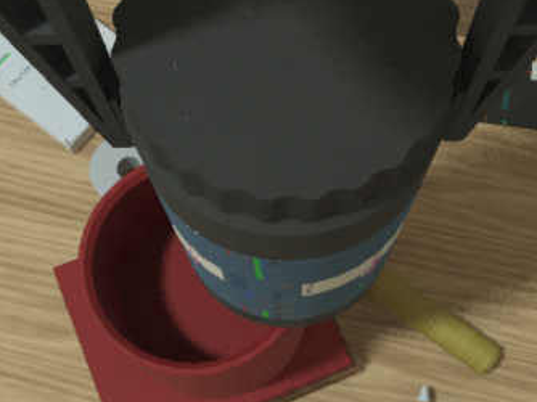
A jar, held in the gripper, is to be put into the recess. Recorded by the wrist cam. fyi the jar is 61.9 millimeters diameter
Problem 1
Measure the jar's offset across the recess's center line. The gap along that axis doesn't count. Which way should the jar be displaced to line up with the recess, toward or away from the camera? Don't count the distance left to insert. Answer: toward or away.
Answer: toward

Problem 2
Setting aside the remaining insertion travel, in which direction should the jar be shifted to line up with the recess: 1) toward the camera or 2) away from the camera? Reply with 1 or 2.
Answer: 1

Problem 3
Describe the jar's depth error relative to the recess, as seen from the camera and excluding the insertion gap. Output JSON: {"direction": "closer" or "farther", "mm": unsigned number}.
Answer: {"direction": "farther", "mm": 2}

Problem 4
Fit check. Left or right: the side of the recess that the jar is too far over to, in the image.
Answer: Right

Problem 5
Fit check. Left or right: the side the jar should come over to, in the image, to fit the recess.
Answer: Left

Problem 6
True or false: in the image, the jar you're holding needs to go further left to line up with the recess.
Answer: True
